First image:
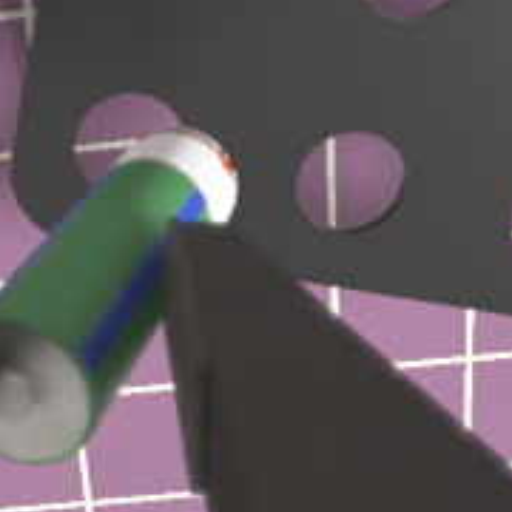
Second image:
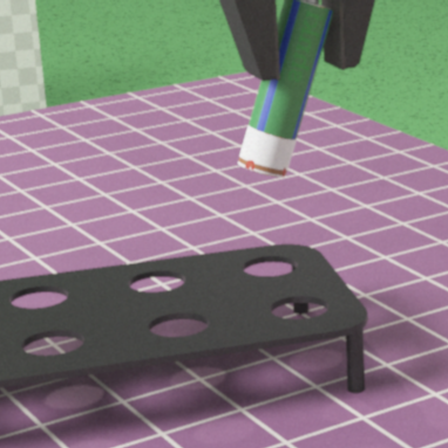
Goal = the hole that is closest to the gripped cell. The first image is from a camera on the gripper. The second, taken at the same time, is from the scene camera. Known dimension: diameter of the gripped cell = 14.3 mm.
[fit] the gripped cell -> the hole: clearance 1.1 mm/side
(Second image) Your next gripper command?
Swing the gripped cell's back end 18.7° left and 9.3° towards the camera, pivoting on its tip. Shift the gripped cell 1 mm right and 8 mm away from the camera. Then slide it straight in.
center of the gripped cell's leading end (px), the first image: (178, 182)
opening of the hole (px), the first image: (130, 146)
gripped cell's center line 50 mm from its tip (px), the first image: (16, 394)
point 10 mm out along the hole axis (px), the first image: (134, 170)
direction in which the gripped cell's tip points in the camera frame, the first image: [0.36, -0.35, 0.87]
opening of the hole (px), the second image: (270, 265)
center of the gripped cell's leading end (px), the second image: (261, 170)
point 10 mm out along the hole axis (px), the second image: (268, 234)
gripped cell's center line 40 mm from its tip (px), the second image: (300, 36)
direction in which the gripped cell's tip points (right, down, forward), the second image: [-0.29, 0.94, 0.18]
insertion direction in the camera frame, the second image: [0.02, 0.93, 0.37]
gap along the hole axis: 33 mm
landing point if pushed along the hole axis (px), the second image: (267, 276)
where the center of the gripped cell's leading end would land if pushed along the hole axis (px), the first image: (158, 101)
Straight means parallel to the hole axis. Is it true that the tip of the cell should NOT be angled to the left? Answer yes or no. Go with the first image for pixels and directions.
no
